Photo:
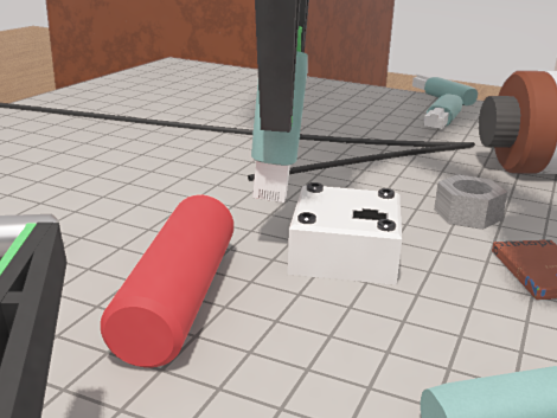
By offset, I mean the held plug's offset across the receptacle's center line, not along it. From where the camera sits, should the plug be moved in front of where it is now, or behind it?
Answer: in front
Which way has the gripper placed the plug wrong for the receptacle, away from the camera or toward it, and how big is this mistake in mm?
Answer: Away from the camera, 6 mm.
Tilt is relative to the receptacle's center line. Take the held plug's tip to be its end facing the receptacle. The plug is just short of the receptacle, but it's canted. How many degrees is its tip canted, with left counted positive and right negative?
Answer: +4°
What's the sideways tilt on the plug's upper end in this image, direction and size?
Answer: Right, 4°
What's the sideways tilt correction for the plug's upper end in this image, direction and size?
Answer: Left, 4°
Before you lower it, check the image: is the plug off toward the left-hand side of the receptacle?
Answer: Yes
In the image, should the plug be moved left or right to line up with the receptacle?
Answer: Right
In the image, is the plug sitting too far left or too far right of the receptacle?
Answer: Left
